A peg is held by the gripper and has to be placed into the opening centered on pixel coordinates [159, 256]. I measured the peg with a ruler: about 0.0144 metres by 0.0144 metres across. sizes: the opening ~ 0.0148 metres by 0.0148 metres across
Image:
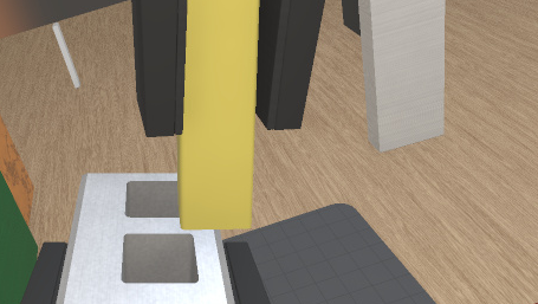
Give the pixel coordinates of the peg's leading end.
(212, 212)

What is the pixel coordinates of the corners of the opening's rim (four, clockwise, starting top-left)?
(123, 233), (193, 233), (199, 283), (120, 283)

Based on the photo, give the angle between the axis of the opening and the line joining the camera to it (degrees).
49 degrees

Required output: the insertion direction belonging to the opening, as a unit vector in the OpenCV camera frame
[0.00, 0.90, 0.44]

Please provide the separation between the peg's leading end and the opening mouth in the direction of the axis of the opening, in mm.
3.6 mm

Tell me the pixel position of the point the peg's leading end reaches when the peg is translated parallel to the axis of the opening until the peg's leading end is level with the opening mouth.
(211, 225)

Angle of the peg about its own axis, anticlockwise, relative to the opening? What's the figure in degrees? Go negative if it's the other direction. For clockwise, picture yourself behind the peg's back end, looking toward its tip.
-1

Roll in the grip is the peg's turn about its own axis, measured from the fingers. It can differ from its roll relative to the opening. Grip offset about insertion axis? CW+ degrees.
+8°

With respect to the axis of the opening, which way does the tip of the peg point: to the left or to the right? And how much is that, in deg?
Right, 3 degrees

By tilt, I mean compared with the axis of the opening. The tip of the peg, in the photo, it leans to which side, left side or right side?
right

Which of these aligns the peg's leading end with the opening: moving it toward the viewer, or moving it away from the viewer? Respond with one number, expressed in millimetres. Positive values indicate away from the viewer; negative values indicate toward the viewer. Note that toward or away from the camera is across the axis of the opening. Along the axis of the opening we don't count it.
-11.0

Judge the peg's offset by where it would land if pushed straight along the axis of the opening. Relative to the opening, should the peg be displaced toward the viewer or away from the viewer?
Toward the viewer

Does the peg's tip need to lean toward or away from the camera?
It needs to lean away from the camera.

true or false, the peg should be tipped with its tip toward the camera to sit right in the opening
false

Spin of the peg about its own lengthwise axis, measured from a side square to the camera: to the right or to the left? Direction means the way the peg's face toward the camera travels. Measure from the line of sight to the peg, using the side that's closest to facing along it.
Right

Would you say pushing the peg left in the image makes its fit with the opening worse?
No

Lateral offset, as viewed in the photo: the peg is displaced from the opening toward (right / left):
Right
